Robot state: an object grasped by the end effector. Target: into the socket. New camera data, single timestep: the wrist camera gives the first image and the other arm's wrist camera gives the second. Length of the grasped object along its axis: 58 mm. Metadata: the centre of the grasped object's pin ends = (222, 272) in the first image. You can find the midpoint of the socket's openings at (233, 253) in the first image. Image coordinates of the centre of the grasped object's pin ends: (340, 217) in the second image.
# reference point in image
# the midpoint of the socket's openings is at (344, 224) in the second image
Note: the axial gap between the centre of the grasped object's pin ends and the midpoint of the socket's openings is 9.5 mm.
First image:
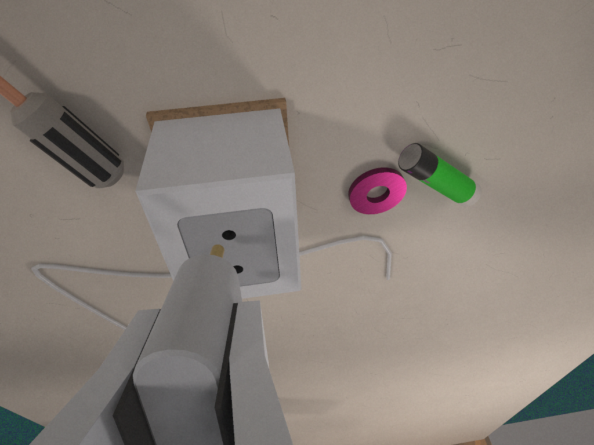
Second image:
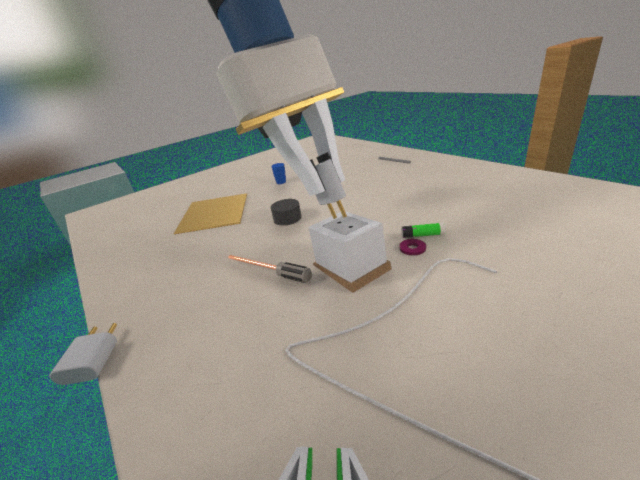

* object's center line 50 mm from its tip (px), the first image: (193, 388)
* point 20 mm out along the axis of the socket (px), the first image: (234, 296)
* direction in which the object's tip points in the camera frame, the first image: [-0.04, -0.43, 0.90]
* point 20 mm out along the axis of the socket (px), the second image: (341, 207)
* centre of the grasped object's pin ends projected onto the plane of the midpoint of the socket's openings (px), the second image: (341, 225)
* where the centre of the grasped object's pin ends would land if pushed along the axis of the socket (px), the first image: (222, 253)
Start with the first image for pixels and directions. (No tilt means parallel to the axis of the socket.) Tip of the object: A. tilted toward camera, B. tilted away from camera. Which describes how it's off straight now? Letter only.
B
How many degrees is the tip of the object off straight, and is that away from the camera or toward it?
17°, away from the camera
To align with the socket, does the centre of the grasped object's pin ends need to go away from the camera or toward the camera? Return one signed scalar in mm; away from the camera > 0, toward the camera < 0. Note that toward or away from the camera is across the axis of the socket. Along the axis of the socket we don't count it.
0
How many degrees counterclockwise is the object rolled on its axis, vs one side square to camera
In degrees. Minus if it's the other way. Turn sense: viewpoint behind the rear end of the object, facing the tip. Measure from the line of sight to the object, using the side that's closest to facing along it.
20
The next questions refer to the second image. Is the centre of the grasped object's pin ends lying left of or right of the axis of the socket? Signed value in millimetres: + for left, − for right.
4
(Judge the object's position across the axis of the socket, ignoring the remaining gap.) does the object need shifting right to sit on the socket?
yes
